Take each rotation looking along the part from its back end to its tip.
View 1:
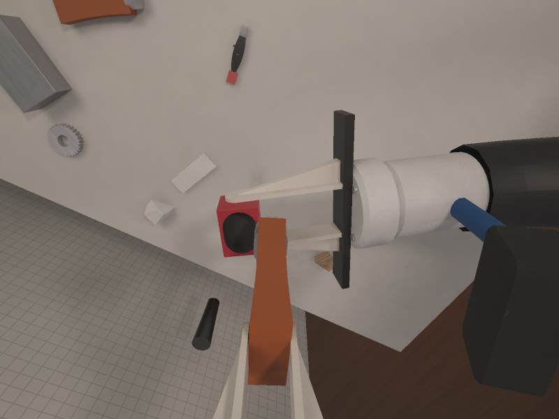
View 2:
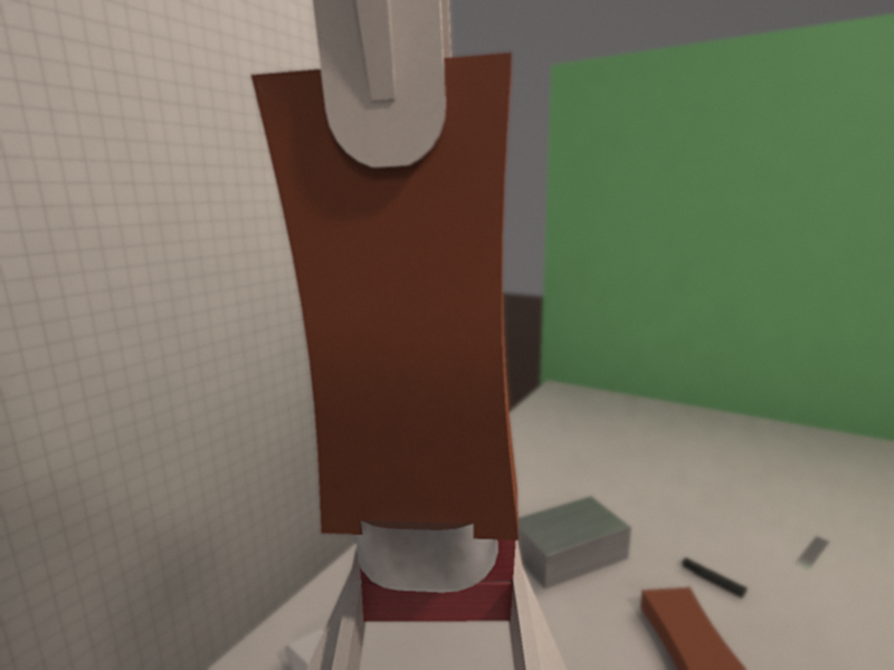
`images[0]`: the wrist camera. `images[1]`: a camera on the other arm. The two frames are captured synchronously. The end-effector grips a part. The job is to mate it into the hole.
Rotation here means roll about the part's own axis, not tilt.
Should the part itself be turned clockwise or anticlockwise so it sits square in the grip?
anticlockwise
